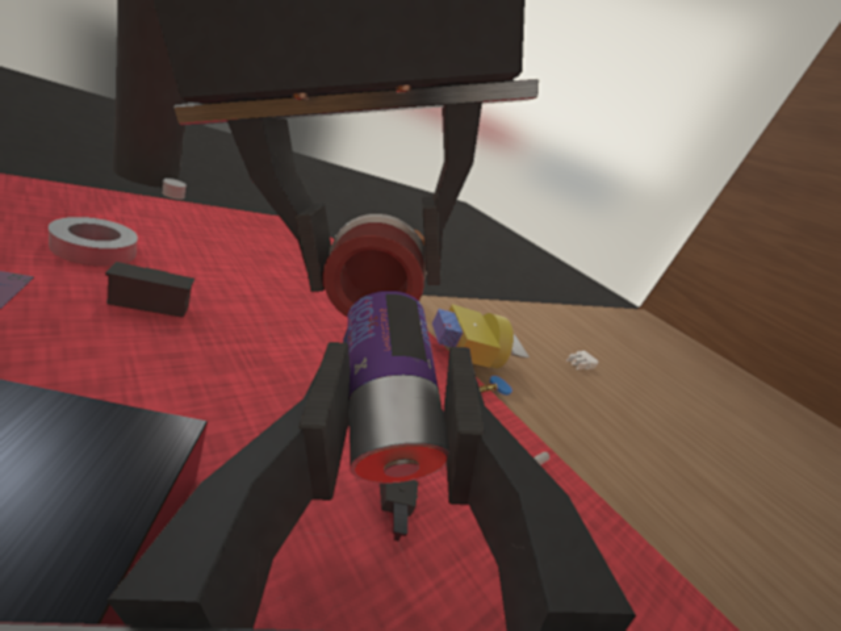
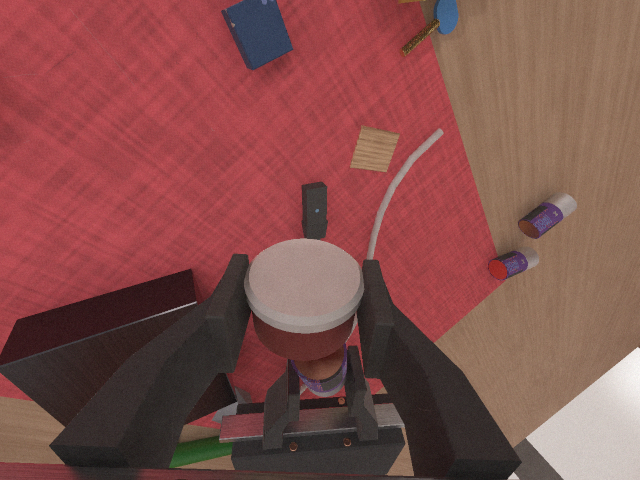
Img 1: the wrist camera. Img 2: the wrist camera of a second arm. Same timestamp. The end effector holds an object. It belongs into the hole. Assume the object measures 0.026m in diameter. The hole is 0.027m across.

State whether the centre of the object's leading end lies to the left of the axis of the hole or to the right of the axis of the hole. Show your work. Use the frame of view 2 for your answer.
Tip at [318, 351], hole at [303, 315]
Gap along the axis ≈ 25.8 mm
Pushed straight in, it lands at [321, 315]
Its miss has a component of 17.7 px to the right
Scale that way ≈ 2.49 px/mm
Offset = 17.7 / 2.49 = 7.1 mm
Answer: right
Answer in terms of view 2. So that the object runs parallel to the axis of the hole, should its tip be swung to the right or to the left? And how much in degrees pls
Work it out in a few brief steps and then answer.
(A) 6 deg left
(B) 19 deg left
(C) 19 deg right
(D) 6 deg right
Tip at [318, 351]
50 mm back along its center line: [324, 372]
If it were straight, that would be at [313, 402]
The difference has a component of 9.8 px to the right
At about 1.74 px/mm, that's 9.8 / 1.74 = 5.6 mm
Its tail end leans asin(5.6 / 50) = 6° that way, so its tip points to the left
Answer: D
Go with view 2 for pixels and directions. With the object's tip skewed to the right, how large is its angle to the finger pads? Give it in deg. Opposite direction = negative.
-9
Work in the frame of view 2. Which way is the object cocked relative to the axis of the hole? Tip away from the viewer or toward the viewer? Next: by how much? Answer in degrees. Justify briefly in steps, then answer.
Tip at [318, 351]
50 mm back along its center line: [324, 372]
If it were straight, that would be at [313, 402]
The difference has a component of 28.2 px away from the viewer
At about 1.74 px/mm, that's 28.2 / 1.74 = 16.2 mm
Its tail end leans asin(16.2 / 50) = 19° that way, so its tip points toward the viewer
Answer: toward, 19 deg
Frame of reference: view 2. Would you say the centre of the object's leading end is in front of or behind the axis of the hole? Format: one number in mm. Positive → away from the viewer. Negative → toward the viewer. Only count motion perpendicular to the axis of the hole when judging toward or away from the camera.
0.5
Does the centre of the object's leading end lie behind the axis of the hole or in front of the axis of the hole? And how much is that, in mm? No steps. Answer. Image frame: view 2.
behind, 0.5 mm
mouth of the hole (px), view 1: [373, 284]
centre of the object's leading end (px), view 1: [386, 317]
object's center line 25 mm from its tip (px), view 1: [392, 381]
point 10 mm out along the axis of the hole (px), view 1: [370, 295]
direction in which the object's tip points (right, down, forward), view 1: [-0.13, -0.75, 0.65]
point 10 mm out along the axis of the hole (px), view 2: [303, 330]
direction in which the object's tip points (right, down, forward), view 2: [-0.07, -0.55, -0.83]
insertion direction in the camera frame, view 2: [0.05, -0.79, -0.61]
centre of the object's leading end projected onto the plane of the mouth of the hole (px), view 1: [391, 284]
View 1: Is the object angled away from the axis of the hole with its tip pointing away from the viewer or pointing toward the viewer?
toward
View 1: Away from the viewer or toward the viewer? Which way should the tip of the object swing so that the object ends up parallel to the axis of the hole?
away
